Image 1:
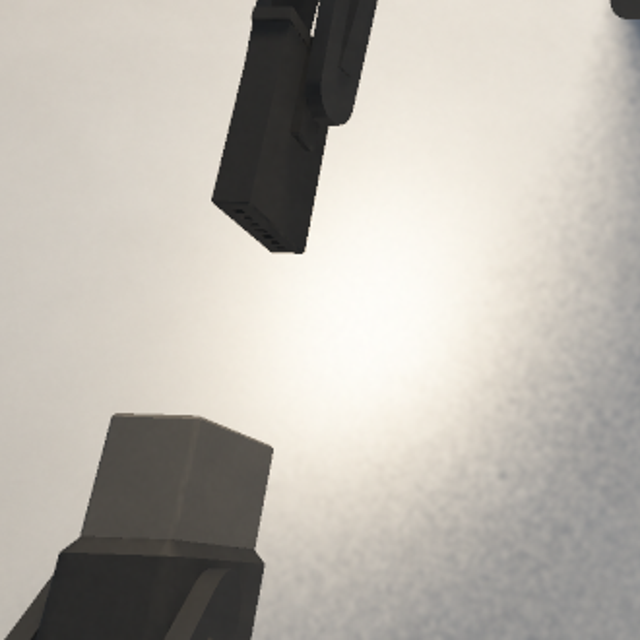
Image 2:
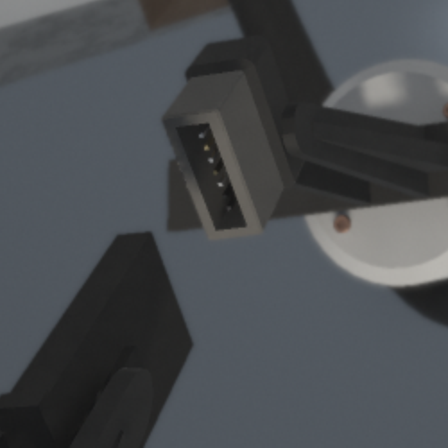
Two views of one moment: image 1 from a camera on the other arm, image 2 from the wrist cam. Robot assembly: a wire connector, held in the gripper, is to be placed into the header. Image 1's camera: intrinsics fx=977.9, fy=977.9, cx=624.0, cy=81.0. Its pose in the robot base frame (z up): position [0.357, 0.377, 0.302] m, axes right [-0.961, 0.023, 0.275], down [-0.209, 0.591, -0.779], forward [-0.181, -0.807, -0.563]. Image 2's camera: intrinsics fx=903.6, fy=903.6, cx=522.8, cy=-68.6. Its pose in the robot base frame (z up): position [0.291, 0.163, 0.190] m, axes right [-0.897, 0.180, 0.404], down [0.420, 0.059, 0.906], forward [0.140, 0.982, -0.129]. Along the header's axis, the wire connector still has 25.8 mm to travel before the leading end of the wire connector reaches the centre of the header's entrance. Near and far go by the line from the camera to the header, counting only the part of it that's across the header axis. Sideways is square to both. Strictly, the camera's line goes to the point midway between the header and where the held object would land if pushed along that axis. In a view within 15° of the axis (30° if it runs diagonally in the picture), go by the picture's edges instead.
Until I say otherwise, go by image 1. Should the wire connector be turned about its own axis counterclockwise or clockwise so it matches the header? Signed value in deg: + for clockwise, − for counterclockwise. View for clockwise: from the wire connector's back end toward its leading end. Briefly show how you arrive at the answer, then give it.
Across its leading end, its midline runs from [242, 230] to [278, 230]
Matched to the header, that would run from [242, 230] to [279, 231]
So it's rolled about 2° clockwise
So: -2
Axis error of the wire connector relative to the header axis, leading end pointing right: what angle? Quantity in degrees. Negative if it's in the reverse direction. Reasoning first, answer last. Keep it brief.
Leading end at [260, 230]
20 mm back along its center line: [289, 97]
If it were straight, that would be at [289, 97]
The difference has a component of 0.0 px left
At about 7.31 px/mm, that's 0.0 / 7.31 = 0.0 mm
Its back end leans asin(0.0 / 20) = 0° that way
So: 0
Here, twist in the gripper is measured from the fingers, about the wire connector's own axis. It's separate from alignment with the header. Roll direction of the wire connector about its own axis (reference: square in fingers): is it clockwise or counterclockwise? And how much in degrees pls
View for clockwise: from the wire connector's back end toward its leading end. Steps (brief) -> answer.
Across its leading end, its midline runs from [242, 230] to [278, 230]
Square in the fingers, that would run from [244, 231] to [277, 229]
So it's rolled about 10° counterclockwise
So: Counterclockwise, 10°
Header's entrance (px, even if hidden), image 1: [200, 431]
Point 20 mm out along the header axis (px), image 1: [236, 271]
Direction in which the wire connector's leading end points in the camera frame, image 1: [-0.03, 0.88, -0.46]
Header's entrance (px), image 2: [212, 178]
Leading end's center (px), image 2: [157, 289]
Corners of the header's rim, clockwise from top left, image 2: [175, 127], [208, 122], [247, 226], [215, 230]
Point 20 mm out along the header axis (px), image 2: [162, 263]
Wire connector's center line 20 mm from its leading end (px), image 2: [87, 412]
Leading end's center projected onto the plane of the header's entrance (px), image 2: [222, 175]
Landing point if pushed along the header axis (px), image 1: [217, 431]
